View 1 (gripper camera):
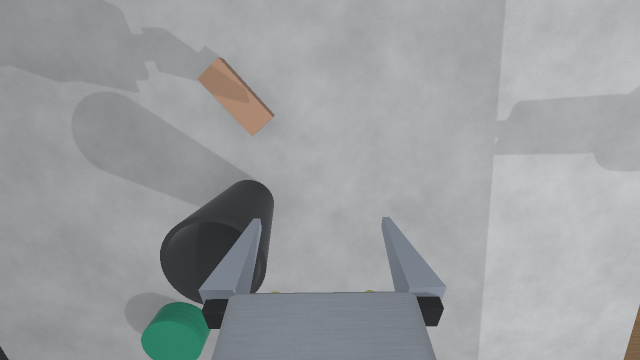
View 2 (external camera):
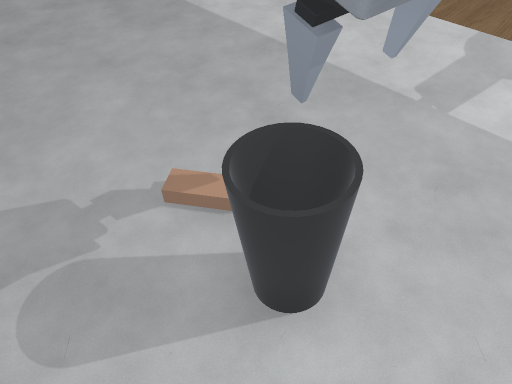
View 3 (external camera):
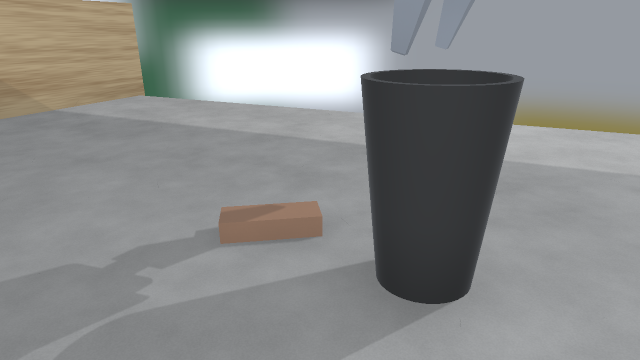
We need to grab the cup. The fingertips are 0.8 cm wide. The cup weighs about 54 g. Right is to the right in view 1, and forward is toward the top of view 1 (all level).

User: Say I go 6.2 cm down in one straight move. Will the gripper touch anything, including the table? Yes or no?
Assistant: Yes
